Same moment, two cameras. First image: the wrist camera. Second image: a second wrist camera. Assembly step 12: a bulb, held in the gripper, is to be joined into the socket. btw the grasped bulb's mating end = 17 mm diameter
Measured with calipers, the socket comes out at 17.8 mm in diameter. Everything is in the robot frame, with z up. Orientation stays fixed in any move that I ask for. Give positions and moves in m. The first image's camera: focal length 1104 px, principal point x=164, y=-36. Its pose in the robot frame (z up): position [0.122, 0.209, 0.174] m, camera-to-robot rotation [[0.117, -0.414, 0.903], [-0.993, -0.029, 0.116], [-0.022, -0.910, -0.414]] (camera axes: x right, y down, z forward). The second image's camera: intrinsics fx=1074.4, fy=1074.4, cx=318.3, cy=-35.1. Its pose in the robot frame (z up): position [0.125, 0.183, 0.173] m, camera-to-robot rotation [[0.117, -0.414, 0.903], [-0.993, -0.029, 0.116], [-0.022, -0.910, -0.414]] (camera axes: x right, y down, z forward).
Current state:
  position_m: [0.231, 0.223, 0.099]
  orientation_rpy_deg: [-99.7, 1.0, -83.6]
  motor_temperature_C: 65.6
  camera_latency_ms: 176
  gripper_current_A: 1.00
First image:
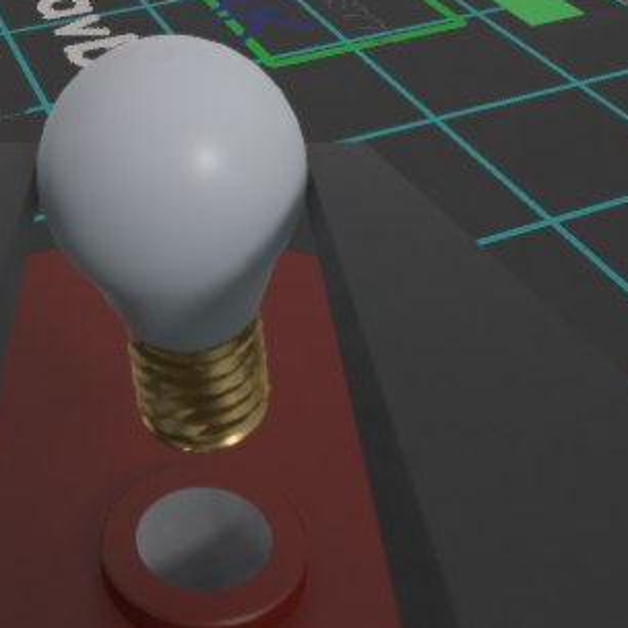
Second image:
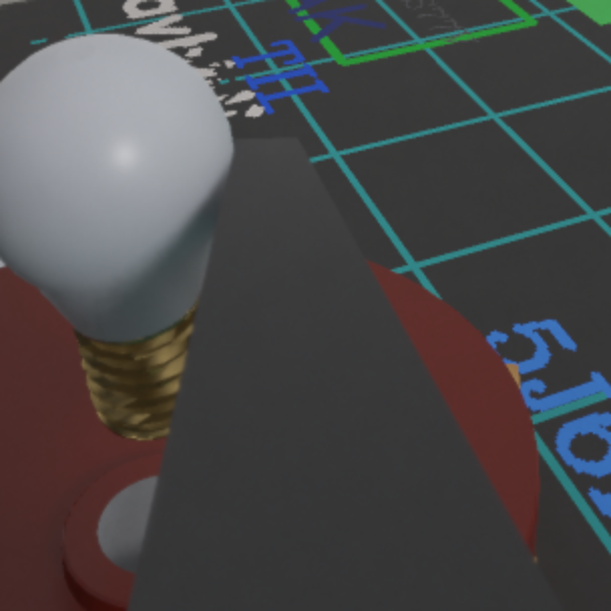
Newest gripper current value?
1.00 A

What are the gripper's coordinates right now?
[0.231, 0.223, 0.099]

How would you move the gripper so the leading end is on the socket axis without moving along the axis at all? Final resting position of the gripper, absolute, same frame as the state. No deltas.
[0.230, 0.223, 0.099]
